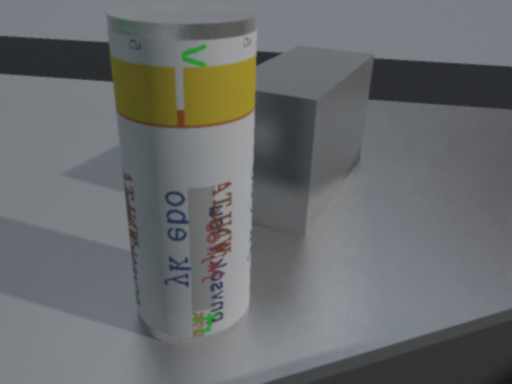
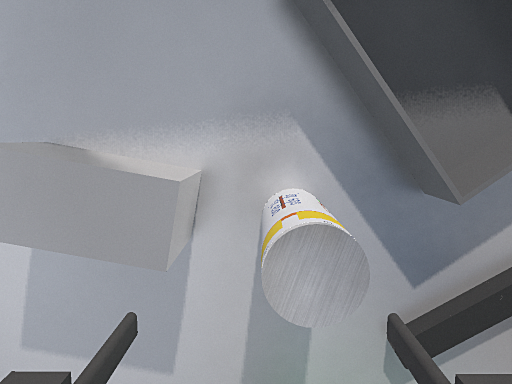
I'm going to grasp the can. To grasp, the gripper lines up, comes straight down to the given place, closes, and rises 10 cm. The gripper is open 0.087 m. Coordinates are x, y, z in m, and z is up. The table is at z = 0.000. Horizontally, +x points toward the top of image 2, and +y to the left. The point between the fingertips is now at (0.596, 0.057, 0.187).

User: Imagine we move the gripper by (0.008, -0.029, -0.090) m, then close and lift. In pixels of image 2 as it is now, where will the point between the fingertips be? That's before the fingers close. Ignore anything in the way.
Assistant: (310, 236)

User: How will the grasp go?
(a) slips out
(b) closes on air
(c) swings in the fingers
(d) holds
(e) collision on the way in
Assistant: d
